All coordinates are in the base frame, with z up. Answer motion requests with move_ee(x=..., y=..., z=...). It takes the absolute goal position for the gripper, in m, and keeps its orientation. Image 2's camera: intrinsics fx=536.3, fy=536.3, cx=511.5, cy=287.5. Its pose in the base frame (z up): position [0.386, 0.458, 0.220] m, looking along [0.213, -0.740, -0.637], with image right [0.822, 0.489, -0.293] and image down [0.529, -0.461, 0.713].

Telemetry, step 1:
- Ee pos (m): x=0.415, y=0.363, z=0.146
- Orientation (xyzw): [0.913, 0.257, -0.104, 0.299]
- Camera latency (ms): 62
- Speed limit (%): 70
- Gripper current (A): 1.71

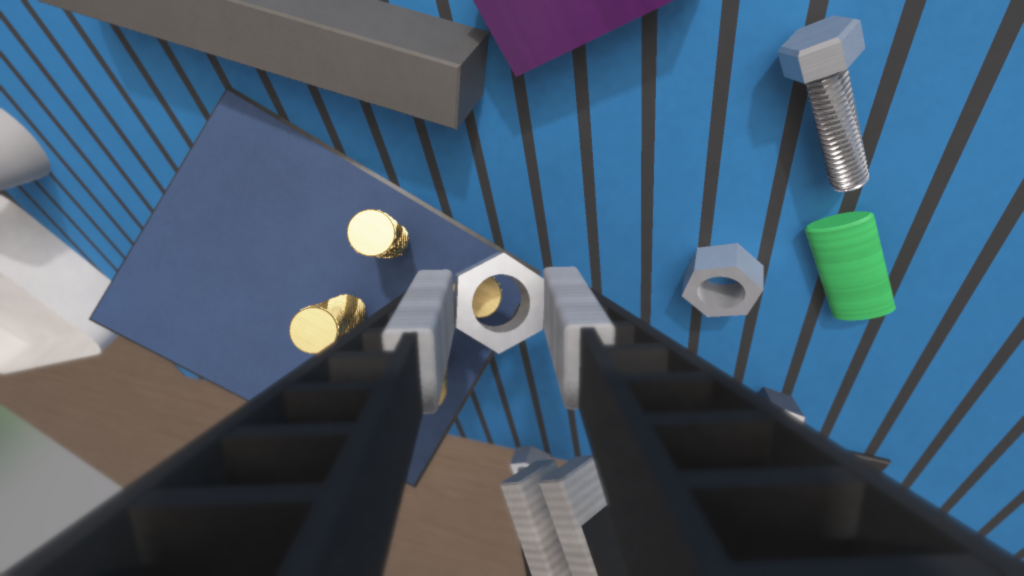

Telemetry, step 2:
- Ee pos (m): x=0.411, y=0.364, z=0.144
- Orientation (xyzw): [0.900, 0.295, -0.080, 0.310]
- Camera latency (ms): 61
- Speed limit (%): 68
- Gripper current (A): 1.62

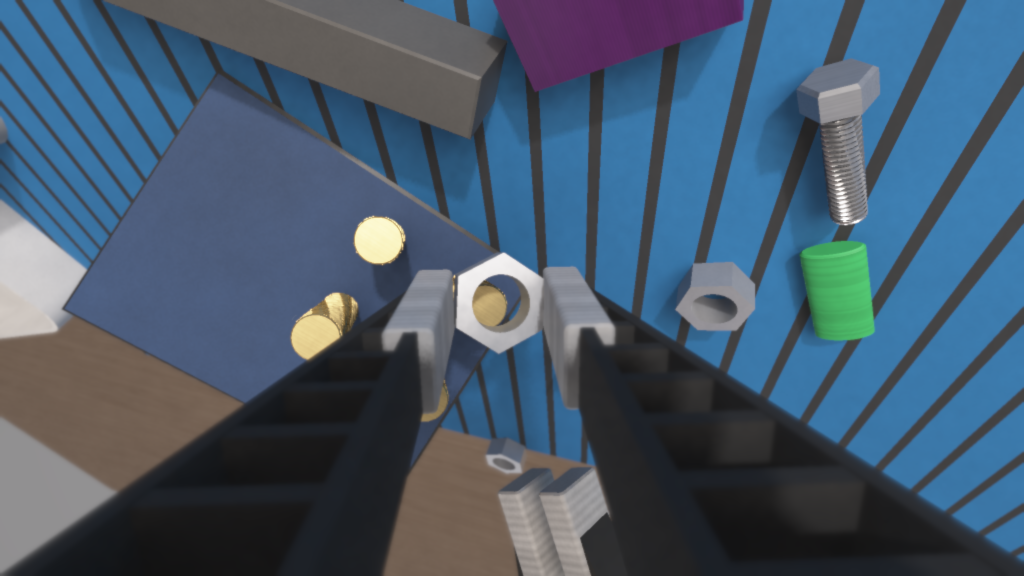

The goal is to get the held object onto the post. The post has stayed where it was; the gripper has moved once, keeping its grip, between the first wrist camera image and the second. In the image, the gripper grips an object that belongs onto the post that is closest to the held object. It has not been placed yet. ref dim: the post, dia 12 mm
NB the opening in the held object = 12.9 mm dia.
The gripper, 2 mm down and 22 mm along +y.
move_ee(x=0.411, y=0.386, z=0.142)
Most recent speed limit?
68%
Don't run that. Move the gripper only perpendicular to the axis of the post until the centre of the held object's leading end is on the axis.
move_ee(x=0.412, y=0.362, z=0.146)
